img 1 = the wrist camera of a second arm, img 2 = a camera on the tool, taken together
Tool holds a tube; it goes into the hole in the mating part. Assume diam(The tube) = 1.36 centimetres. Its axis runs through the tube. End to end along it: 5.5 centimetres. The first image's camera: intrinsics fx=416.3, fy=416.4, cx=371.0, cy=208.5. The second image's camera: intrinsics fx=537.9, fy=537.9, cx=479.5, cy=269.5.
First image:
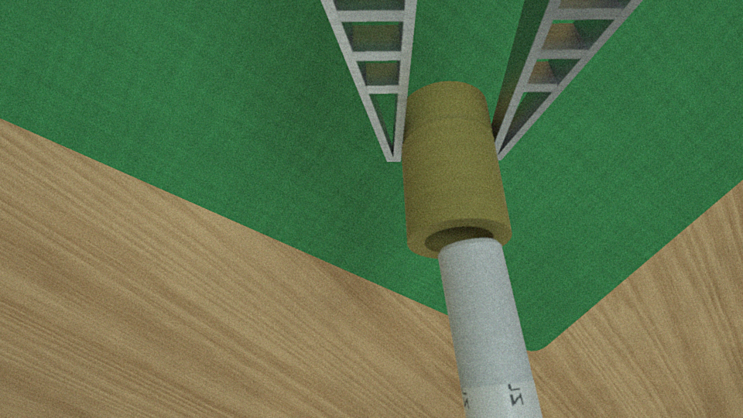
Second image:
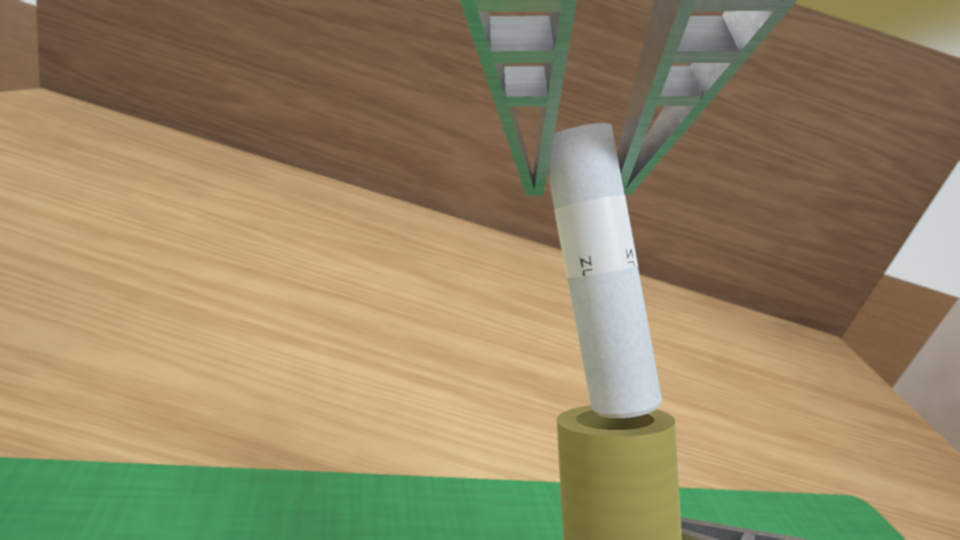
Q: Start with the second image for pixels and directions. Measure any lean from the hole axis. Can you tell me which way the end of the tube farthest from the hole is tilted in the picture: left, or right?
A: Left

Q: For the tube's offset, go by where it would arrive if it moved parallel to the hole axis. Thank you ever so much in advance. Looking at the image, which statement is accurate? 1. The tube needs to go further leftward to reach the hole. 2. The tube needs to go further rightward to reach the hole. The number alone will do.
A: 1

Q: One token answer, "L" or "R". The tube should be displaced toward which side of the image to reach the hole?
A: L

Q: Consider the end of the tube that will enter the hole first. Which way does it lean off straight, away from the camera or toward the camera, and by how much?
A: Away from the camera, 3°

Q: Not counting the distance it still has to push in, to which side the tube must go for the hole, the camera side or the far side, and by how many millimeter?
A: To the far side, 2.4 mm.

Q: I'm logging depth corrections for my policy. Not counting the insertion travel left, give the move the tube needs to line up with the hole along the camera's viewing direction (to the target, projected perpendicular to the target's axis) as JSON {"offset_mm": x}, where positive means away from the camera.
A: {"offset_mm": 2.4}
